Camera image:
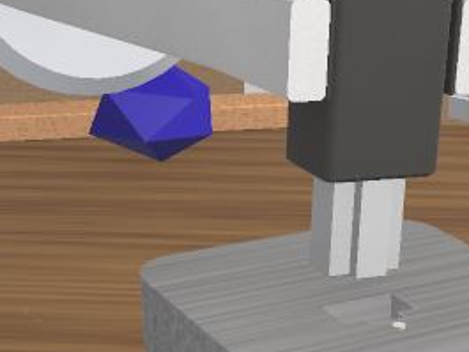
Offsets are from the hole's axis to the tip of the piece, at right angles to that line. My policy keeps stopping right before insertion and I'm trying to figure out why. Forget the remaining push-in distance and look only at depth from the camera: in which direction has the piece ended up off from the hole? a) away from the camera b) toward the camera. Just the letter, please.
a
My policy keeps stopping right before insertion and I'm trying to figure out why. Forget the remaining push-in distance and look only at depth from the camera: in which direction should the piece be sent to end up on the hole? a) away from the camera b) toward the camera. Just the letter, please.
b
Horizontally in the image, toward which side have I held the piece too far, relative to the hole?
The left.
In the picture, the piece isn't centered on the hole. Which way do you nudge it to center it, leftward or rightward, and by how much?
Rightward, 2 mm
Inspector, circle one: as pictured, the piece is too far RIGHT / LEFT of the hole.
Left
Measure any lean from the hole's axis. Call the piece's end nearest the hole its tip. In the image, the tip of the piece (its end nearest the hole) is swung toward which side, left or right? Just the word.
left
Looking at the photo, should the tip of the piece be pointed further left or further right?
It should be pointed further right.
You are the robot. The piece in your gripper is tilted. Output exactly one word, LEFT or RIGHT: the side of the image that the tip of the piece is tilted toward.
LEFT
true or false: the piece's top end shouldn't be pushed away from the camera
true
